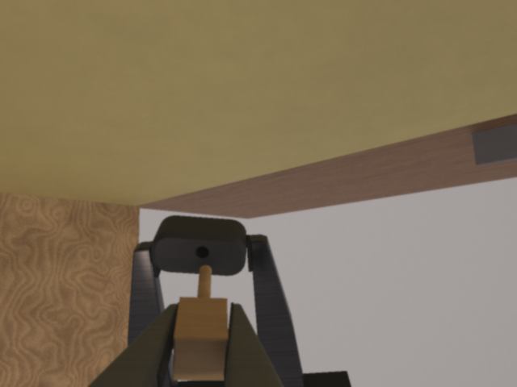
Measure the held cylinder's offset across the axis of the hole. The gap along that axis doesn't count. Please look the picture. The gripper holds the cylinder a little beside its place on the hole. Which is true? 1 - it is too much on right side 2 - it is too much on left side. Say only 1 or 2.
1
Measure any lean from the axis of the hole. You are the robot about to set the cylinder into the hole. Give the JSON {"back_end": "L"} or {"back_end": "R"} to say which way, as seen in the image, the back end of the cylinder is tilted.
{"back_end": "R"}
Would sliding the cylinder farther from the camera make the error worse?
Yes
